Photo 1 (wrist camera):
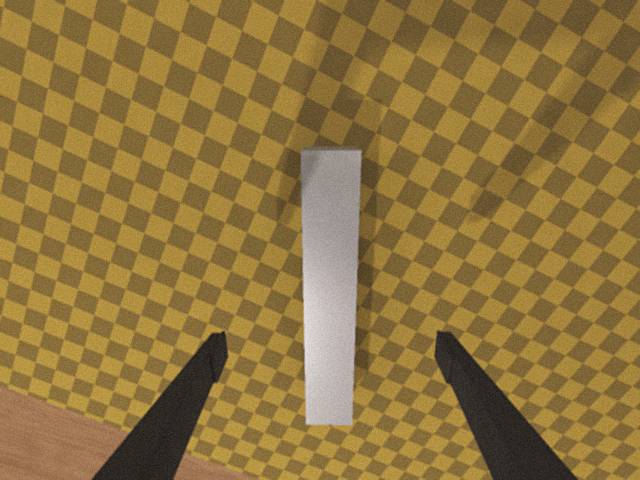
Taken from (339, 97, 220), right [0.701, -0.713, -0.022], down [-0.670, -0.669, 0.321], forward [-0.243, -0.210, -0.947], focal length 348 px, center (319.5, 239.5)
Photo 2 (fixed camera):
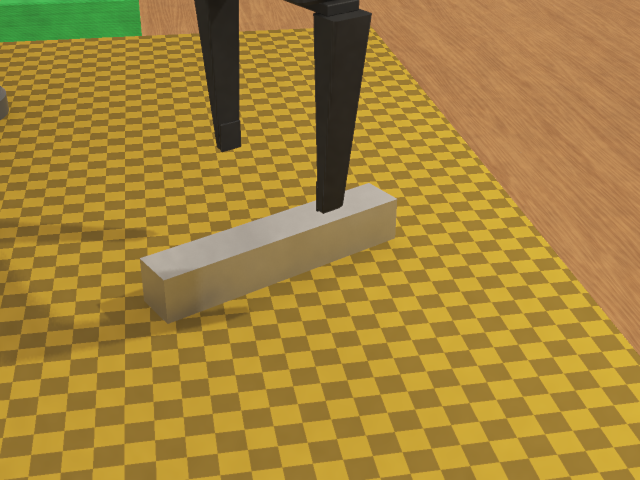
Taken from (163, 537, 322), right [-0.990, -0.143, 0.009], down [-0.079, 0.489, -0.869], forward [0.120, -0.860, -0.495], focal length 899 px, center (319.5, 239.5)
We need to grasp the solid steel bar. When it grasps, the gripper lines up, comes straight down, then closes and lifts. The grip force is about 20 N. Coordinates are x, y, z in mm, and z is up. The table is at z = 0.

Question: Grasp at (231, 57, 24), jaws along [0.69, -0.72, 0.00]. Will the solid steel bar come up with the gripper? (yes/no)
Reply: no
